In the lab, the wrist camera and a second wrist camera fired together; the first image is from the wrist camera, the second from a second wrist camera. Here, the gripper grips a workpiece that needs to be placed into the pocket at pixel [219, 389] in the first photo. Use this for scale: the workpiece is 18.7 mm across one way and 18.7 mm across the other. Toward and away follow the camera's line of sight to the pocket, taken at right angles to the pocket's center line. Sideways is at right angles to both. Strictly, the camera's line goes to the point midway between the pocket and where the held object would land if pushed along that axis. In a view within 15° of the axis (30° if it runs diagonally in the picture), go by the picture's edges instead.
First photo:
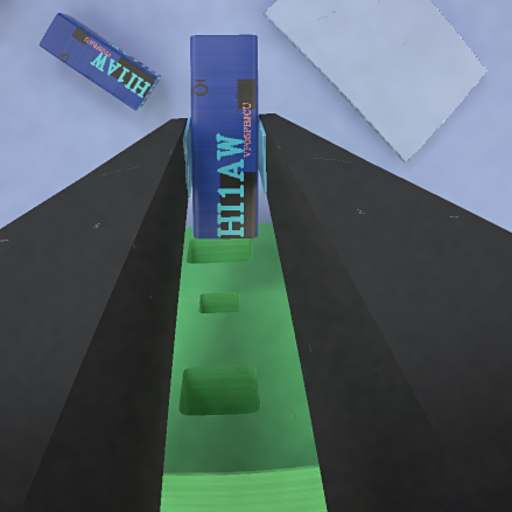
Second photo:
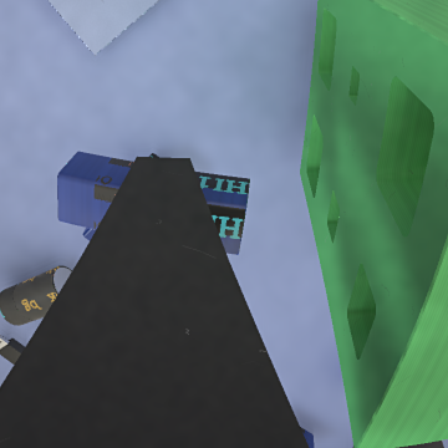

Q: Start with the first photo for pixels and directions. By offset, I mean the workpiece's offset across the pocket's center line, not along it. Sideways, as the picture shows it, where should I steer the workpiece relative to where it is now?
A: Further left
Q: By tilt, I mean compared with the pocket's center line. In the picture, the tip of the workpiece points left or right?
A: left
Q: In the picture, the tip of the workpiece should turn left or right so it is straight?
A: right
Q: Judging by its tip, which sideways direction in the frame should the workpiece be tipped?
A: Right
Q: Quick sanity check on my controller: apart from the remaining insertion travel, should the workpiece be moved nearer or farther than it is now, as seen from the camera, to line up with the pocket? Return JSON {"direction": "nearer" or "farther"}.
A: {"direction": "nearer"}
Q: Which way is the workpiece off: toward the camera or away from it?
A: Away from the camera, 39 mm.
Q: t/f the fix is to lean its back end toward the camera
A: true
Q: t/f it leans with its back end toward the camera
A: false
